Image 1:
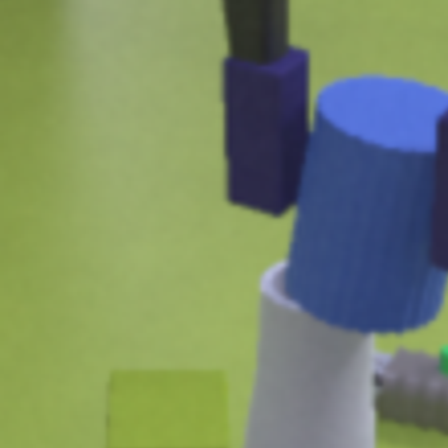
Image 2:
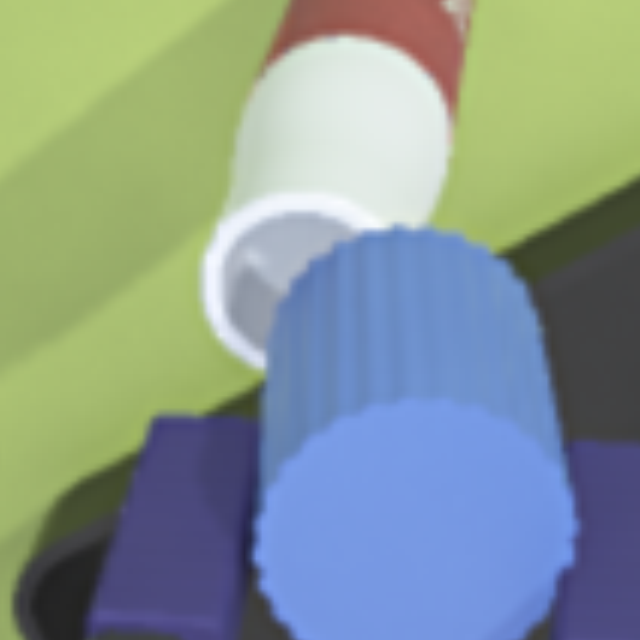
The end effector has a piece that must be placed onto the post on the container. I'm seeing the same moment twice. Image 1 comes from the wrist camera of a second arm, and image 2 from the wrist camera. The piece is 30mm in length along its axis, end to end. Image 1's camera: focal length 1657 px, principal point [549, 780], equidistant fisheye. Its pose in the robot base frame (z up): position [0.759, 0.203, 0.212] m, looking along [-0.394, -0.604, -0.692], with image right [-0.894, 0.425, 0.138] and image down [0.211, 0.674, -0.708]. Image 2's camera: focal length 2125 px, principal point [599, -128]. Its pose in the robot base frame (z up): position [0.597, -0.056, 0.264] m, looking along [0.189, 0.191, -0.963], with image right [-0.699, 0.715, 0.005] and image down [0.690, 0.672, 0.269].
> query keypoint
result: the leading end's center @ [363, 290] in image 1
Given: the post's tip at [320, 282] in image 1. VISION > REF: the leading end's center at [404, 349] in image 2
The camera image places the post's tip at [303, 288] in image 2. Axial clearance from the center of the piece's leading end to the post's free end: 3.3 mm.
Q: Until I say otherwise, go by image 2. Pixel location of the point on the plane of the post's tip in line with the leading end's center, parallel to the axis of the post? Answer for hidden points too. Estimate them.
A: [407, 331]

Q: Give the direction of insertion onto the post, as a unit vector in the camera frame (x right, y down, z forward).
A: [-0.01, -0.27, 0.96]

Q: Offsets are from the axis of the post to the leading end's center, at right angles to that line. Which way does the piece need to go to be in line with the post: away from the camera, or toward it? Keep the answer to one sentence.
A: It needs to go toward the camera.

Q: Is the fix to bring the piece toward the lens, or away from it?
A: Toward the lens, 2 mm.

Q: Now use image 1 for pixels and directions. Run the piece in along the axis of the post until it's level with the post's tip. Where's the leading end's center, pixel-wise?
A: [361, 309]

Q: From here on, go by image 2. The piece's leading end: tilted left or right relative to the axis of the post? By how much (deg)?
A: Left, 6 degrees

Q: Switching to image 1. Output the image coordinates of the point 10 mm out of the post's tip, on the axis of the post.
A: [324, 225]

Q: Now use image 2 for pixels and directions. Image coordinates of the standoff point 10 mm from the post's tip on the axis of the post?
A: [288, 342]

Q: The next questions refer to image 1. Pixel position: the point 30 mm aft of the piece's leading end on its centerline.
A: [401, 113]

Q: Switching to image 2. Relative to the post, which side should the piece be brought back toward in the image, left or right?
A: Left

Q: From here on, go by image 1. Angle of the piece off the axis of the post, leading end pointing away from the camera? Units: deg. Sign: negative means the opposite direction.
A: 3
